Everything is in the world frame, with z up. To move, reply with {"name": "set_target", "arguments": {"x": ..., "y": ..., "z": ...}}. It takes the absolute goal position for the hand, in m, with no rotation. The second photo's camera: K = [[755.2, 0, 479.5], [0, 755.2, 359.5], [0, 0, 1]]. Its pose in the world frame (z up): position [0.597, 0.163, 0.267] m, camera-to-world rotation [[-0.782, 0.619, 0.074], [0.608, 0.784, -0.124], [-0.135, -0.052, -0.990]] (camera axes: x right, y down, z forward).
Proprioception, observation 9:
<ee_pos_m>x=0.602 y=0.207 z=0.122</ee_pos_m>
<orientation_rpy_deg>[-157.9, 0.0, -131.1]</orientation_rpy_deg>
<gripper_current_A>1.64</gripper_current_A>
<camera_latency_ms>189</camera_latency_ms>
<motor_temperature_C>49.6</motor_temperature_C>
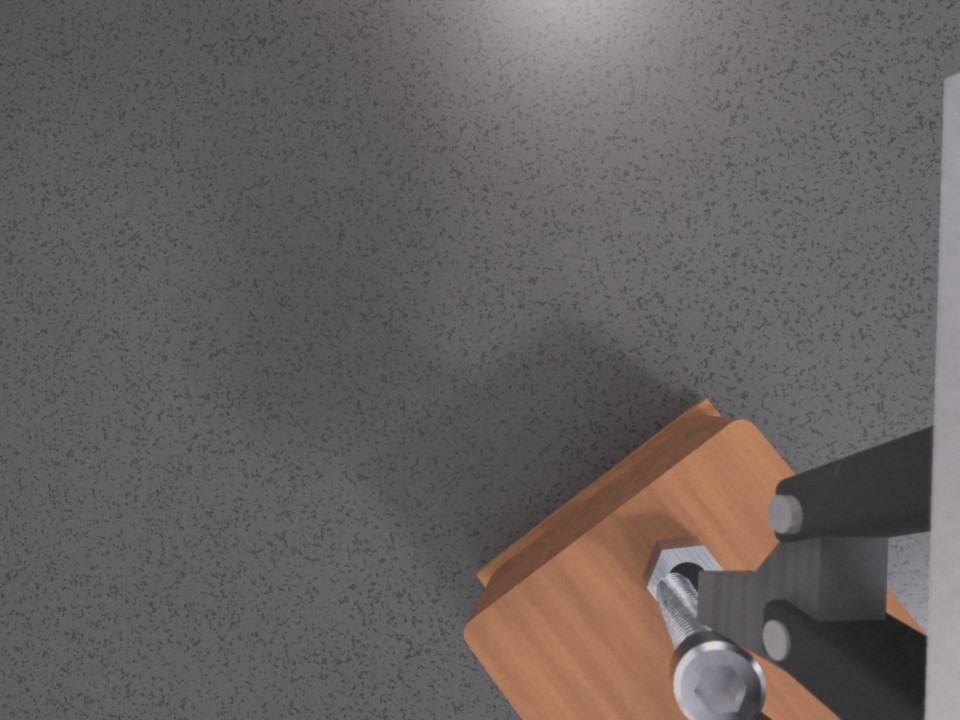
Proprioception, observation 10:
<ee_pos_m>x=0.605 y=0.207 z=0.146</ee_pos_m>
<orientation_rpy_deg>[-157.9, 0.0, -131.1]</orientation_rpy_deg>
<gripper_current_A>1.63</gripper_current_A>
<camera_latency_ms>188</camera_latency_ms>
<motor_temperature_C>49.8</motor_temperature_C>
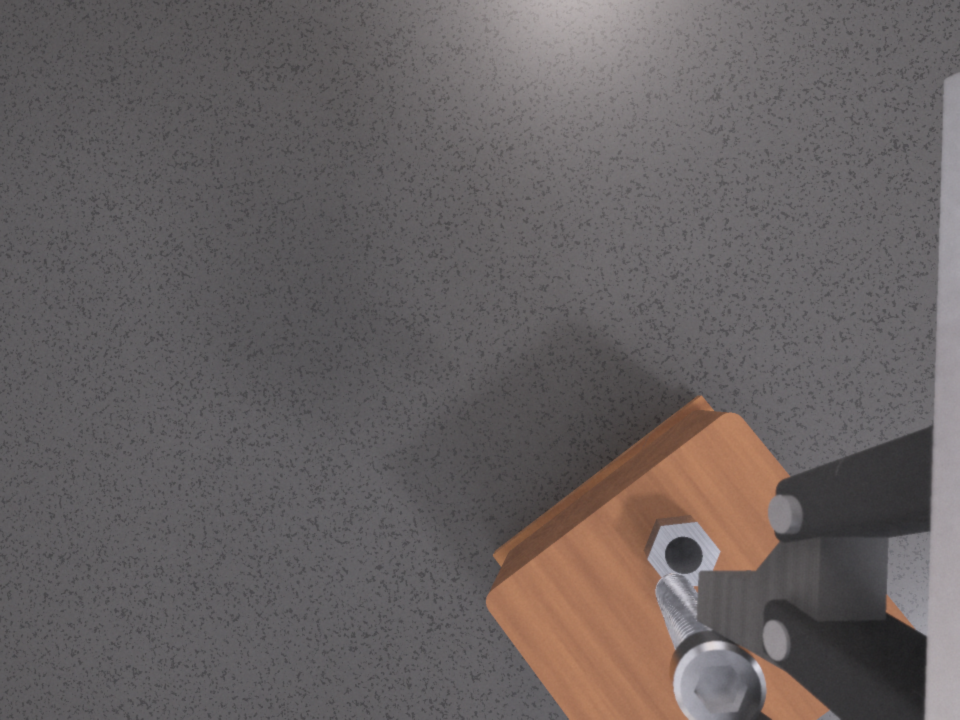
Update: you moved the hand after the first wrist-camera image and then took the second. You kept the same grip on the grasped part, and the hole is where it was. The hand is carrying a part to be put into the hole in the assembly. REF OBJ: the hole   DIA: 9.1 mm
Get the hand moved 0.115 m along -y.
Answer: {"name": "set_target", "arguments": {"x": 0.605, "y": 0.092, "z": 0.146}}
